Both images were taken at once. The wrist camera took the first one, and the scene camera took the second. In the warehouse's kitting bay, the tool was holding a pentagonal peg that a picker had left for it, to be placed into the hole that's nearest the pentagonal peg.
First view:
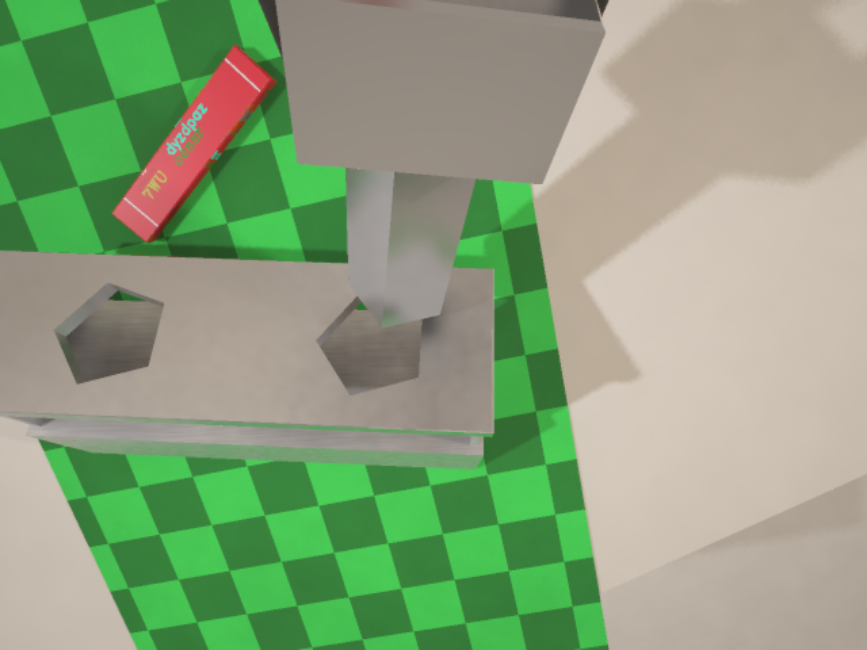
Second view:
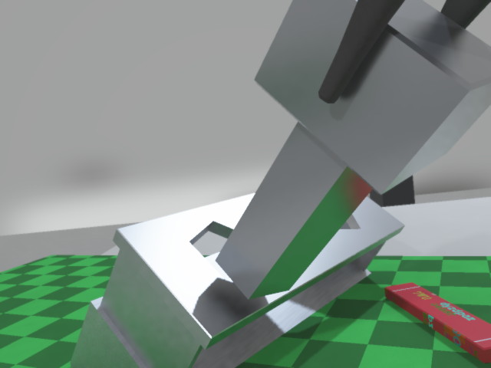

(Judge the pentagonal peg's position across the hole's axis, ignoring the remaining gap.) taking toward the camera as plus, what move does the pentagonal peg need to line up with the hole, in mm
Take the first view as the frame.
+14.4 mm
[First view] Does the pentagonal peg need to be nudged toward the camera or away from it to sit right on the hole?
Toward it
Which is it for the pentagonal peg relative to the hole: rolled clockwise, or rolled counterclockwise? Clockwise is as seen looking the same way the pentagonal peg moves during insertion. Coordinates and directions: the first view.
Counterclockwise
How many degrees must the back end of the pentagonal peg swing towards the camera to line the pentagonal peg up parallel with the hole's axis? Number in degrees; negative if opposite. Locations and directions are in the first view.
+5
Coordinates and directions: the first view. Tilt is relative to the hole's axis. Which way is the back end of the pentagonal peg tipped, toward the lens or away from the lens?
Away from the lens
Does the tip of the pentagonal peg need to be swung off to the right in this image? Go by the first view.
Yes.
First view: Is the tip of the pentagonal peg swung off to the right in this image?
No.
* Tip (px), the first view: (399, 287)
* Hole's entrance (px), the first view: (373, 342)
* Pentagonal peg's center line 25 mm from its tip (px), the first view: (404, 242)
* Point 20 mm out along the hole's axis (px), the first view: (366, 320)
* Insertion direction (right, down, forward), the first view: [0.00, 0.38, 0.93]
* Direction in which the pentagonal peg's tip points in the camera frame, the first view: [-0.12, 0.49, 0.87]
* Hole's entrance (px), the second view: (231, 249)
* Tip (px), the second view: (254, 265)
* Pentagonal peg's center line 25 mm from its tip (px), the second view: (280, 227)
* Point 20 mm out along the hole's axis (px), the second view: (248, 216)
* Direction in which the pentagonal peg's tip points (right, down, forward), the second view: [-0.39, 0.69, 0.61]
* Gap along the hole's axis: 9.4 mm
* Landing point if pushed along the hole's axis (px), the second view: (245, 281)
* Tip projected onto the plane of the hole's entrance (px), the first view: (400, 298)
